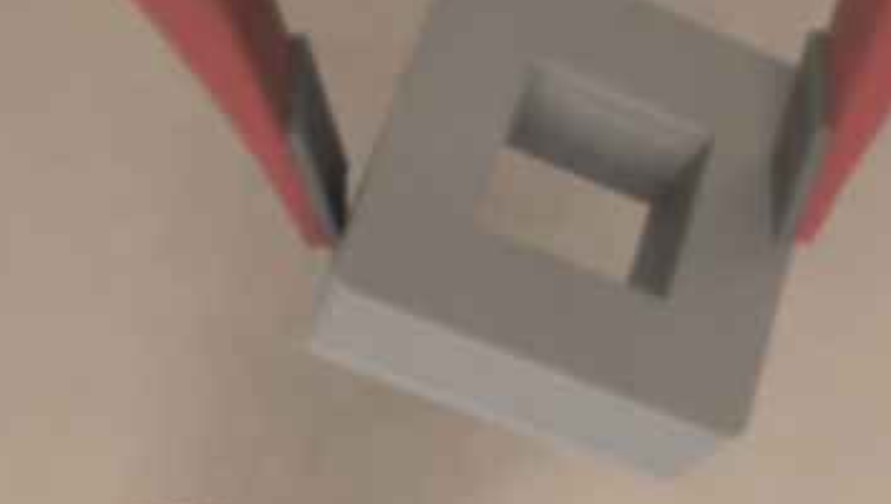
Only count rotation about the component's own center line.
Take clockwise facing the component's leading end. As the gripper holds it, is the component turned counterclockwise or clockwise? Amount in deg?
counterclockwise, 17.1 degrees
